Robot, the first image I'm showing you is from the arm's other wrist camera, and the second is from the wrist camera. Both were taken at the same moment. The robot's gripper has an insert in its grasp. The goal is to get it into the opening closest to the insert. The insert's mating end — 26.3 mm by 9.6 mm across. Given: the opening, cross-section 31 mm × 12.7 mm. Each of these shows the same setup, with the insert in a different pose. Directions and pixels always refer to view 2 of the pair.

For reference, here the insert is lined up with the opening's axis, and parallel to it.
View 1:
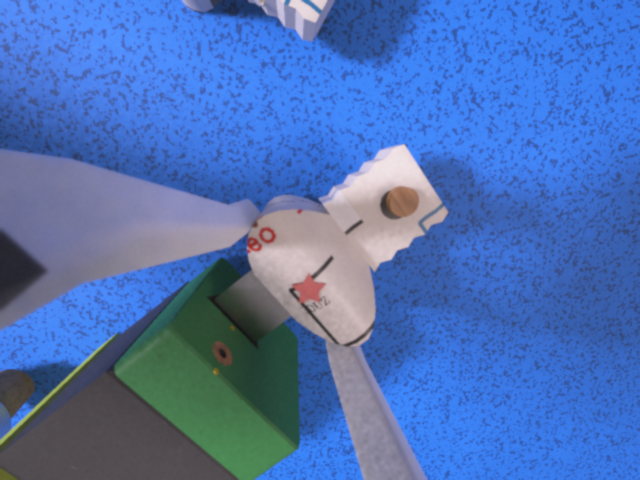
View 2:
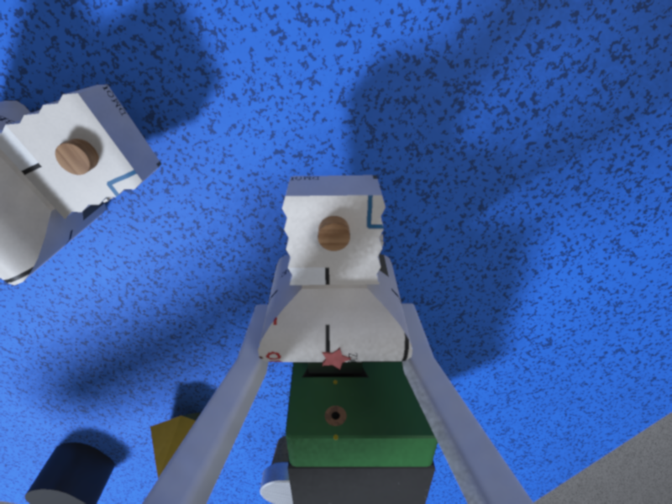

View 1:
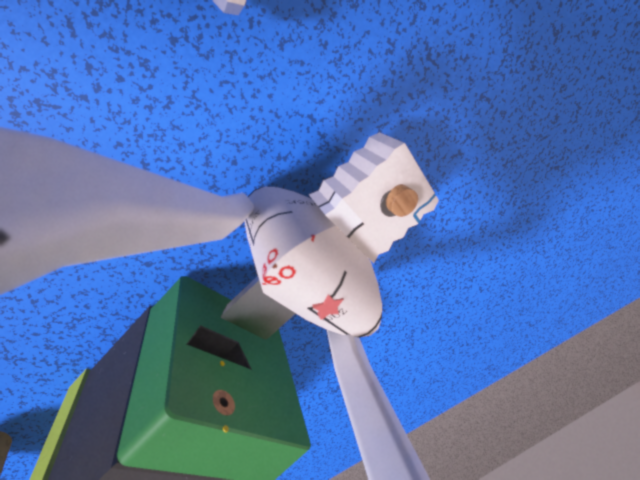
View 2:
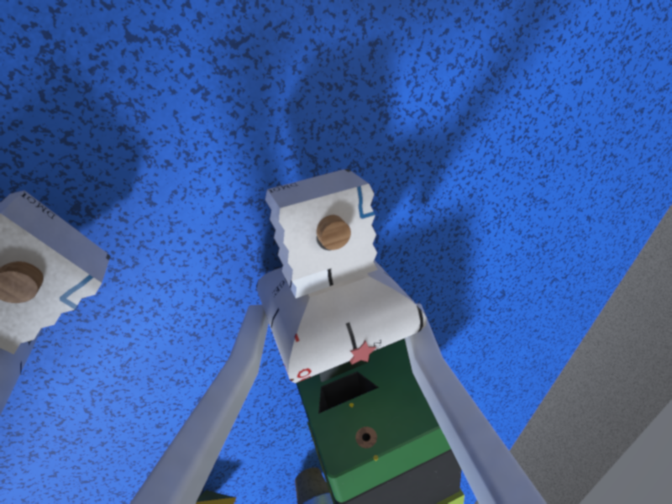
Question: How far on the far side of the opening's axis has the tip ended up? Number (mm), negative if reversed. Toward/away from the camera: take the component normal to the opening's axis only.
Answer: 6

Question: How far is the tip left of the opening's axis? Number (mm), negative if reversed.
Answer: -2

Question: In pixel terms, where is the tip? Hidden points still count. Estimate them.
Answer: (342, 365)

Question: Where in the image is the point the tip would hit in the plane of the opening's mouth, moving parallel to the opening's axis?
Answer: (345, 379)

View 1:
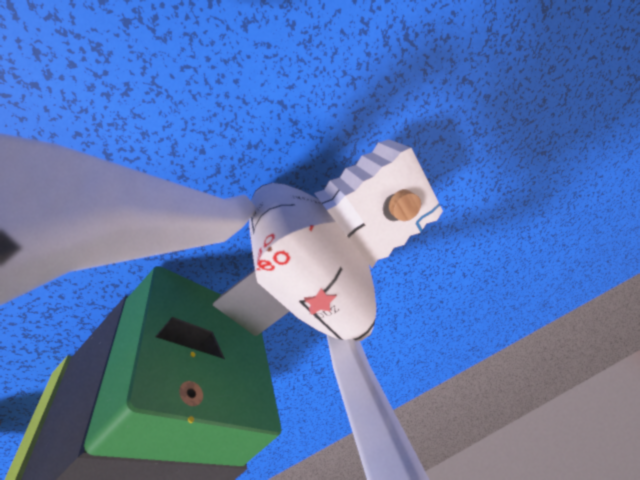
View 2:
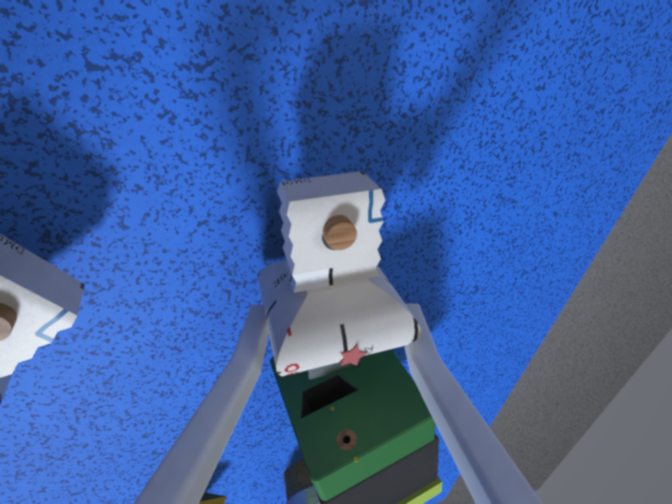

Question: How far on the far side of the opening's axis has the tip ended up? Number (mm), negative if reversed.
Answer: 2

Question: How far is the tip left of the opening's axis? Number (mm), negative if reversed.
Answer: -7

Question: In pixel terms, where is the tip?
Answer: (332, 365)

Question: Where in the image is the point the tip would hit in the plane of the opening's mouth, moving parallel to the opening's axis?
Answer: (337, 386)
